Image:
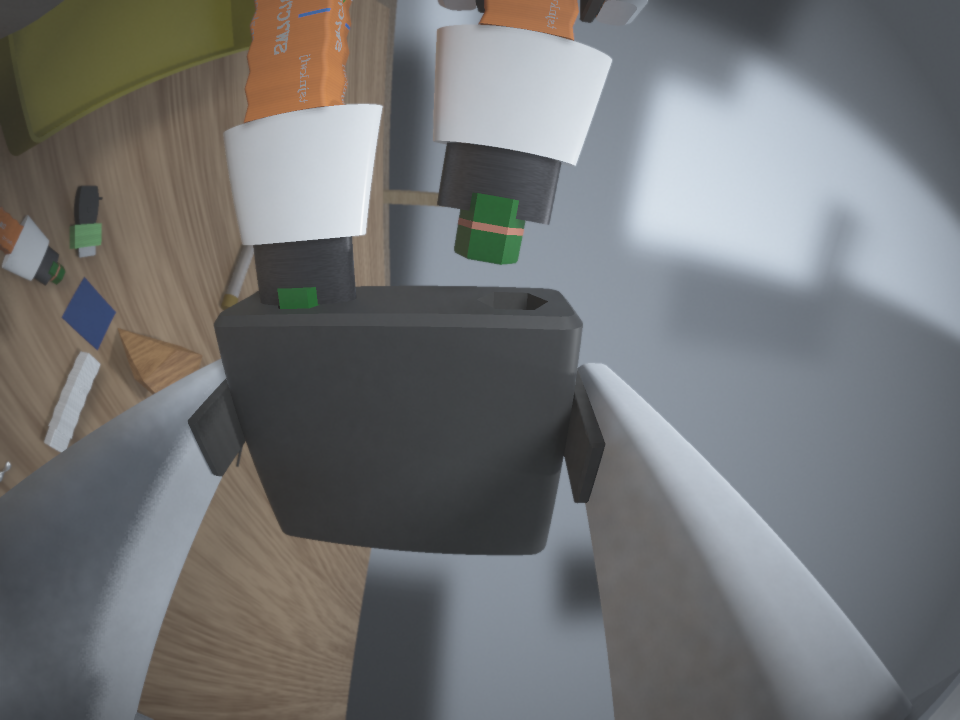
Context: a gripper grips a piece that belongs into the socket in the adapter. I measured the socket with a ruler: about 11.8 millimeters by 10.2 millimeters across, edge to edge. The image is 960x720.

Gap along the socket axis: 6.0 mm
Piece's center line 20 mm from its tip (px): x=505, y=142
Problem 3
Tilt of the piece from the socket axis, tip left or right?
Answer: Left
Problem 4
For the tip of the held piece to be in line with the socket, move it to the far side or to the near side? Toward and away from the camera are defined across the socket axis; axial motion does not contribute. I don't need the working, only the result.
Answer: Near side
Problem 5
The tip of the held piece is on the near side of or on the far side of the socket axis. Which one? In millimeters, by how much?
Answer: Far side, 4.6 mm
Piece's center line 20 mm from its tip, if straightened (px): x=487, y=140
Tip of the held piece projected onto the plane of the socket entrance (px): x=484, y=292
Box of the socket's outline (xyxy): [478, 291, 546, 309]
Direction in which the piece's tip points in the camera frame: [-0.17, 0.90, 0.40]
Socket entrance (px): x=512, y=300
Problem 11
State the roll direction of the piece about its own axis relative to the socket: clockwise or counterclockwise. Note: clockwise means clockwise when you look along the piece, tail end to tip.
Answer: Clockwise
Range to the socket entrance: 6.3 cm
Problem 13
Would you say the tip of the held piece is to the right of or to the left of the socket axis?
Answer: Left
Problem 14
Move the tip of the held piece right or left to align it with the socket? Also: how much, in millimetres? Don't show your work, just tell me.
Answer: Right, 4.8 mm
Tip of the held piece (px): x=485, y=257
